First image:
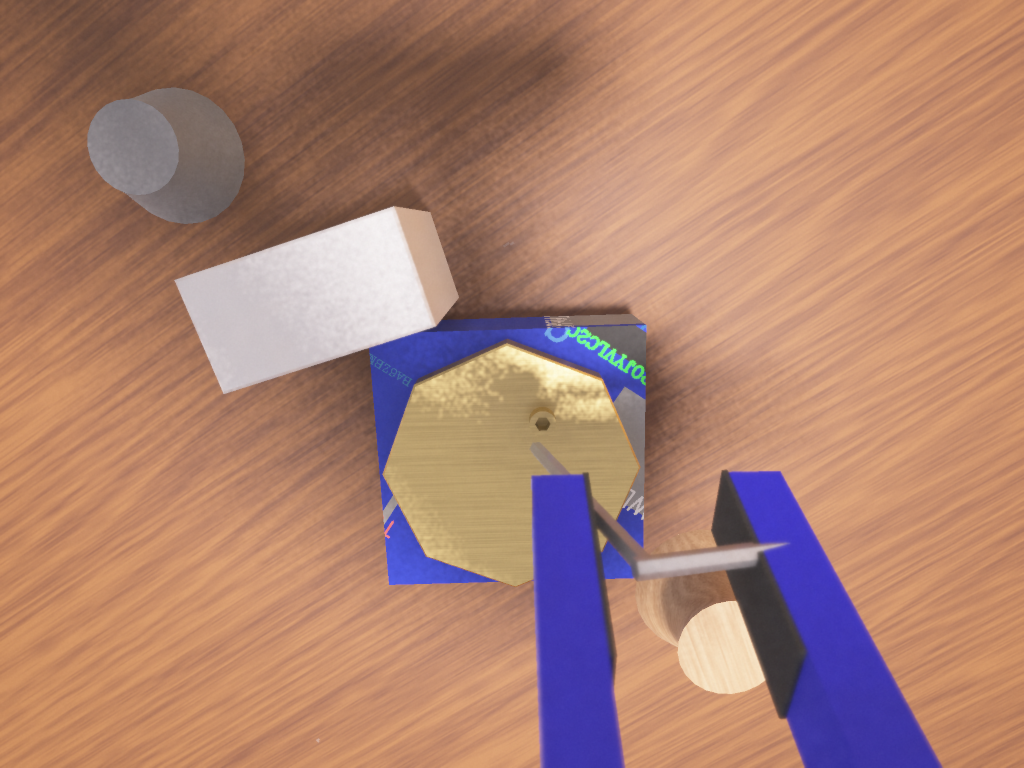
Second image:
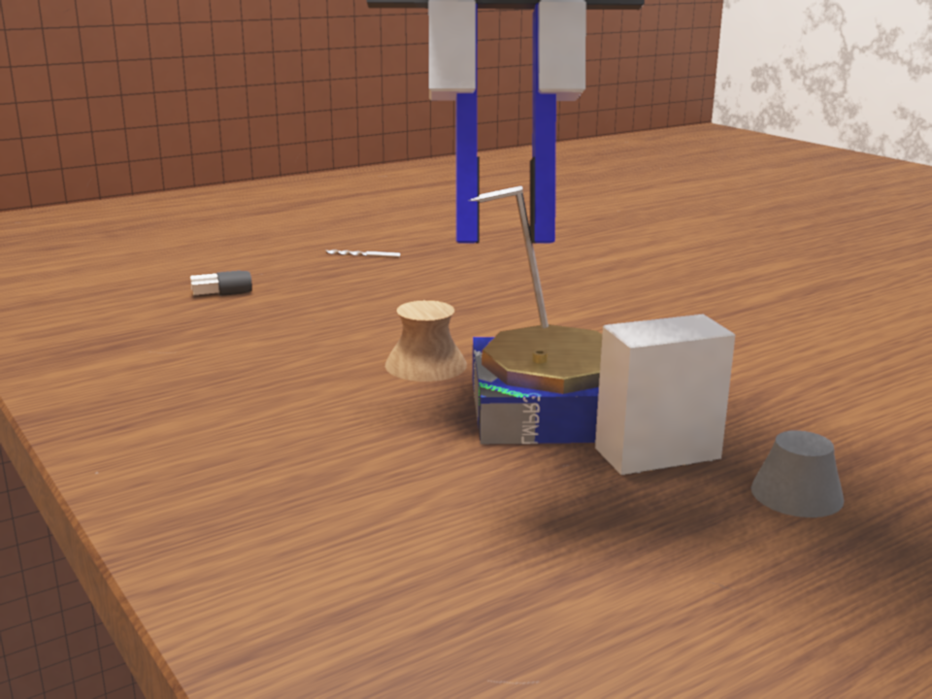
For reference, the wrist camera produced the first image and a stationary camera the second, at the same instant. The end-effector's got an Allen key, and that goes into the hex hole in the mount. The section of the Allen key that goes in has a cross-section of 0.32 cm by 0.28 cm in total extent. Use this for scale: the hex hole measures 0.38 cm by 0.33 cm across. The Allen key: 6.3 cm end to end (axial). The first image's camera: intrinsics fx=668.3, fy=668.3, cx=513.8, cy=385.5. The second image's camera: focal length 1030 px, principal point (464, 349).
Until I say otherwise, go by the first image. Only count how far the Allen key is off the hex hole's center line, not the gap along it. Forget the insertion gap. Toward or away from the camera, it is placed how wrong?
Too far away from the camera
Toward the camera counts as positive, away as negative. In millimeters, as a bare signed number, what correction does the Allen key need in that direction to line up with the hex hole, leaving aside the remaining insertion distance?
2.1
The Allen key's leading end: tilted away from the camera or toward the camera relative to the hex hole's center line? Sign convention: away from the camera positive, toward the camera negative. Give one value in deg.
+2
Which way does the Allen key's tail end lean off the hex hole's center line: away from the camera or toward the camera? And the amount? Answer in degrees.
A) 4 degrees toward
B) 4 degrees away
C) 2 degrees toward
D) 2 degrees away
C
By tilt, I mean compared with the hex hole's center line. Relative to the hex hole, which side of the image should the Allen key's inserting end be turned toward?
Right
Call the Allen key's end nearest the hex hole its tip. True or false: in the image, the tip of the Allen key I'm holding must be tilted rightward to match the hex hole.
True
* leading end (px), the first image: (536, 448)
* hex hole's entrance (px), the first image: (542, 424)
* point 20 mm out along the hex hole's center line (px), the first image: (546, 451)
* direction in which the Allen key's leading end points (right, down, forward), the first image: [-0.21, -0.17, 0.96]
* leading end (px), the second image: (544, 327)
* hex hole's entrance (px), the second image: (540, 352)
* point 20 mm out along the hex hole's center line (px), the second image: (541, 308)
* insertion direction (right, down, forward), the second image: [-0.01, 0.93, 0.37]
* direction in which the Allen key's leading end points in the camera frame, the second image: [0.20, 0.88, 0.42]
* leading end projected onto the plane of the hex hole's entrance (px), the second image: (543, 350)
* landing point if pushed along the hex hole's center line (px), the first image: (534, 433)
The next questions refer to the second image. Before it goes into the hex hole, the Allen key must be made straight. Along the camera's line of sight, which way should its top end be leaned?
Away from the camera
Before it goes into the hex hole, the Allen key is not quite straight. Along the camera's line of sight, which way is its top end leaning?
Toward the camera
